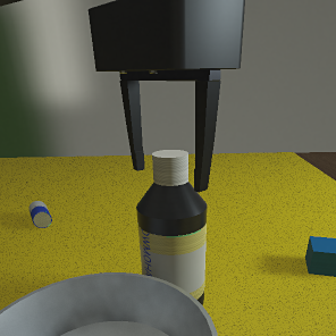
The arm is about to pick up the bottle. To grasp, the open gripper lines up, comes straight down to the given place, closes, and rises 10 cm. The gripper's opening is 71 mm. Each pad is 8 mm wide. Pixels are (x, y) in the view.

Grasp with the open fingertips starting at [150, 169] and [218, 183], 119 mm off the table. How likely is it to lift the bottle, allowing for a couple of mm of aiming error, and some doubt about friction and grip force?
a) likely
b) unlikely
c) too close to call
b
